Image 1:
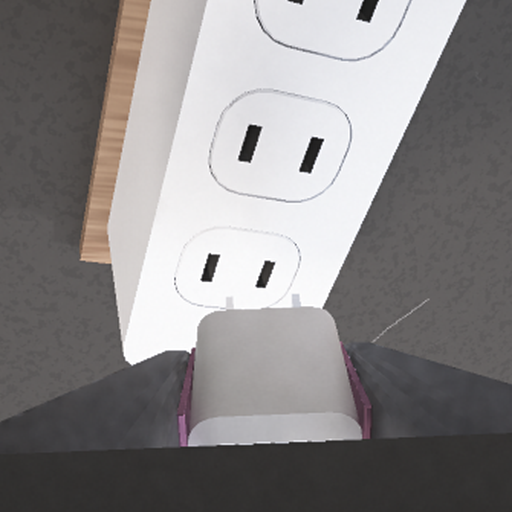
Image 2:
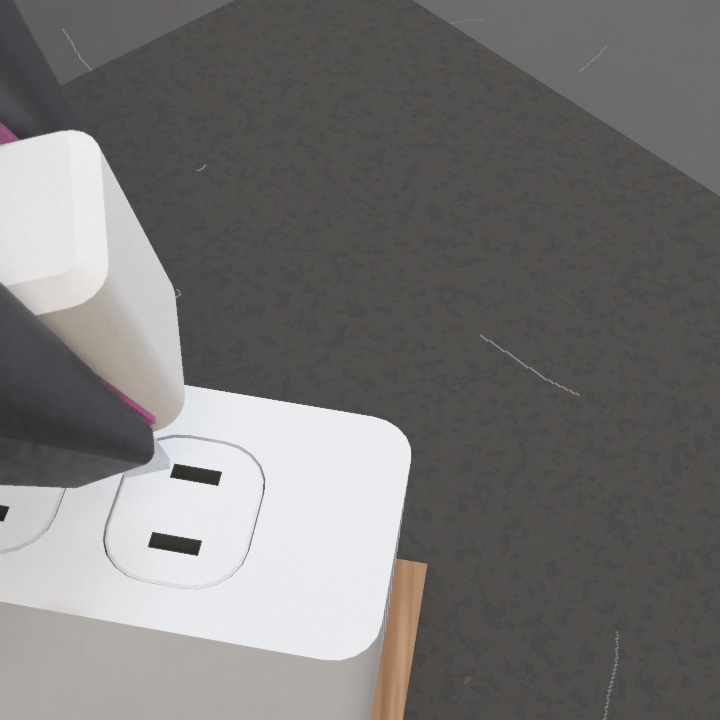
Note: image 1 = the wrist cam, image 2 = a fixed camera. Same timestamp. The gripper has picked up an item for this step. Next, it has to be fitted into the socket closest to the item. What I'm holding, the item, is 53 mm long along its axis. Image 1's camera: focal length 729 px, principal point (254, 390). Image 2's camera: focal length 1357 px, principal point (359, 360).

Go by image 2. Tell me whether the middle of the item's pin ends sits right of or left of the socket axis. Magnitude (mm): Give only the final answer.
left, 4.8 mm

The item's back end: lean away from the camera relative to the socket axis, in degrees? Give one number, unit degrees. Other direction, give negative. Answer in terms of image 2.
-10.1

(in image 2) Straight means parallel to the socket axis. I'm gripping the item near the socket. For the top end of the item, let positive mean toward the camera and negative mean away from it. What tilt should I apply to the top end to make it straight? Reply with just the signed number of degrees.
-10.1

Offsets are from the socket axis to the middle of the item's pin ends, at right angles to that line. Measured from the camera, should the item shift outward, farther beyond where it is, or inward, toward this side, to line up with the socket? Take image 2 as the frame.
Inward

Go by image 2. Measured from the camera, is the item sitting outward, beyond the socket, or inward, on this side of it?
Outward

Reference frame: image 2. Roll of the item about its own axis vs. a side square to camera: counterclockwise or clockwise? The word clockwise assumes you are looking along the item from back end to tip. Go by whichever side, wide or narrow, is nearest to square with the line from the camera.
clockwise

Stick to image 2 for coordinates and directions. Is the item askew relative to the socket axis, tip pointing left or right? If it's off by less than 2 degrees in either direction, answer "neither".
right

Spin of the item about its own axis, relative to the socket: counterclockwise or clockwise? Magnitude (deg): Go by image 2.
counterclockwise, 17.7 degrees
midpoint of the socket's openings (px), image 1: (238, 271)
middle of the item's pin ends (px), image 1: (262, 308)
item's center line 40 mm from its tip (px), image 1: (272, 432)
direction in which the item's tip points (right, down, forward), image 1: [-0.03, -0.56, 0.83]
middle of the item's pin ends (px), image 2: (145, 428)
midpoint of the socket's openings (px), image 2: (185, 508)
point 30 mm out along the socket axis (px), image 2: (177, 380)
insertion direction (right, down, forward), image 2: [-0.06, 0.65, 0.76]
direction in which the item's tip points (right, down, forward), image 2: [0.15, 0.47, 0.87]
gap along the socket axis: 18.2 mm
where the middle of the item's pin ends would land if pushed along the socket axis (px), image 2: (152, 503)
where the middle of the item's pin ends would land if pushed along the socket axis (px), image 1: (244, 252)

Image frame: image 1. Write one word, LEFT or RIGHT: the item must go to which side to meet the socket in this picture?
LEFT

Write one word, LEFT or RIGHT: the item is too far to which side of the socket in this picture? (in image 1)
RIGHT
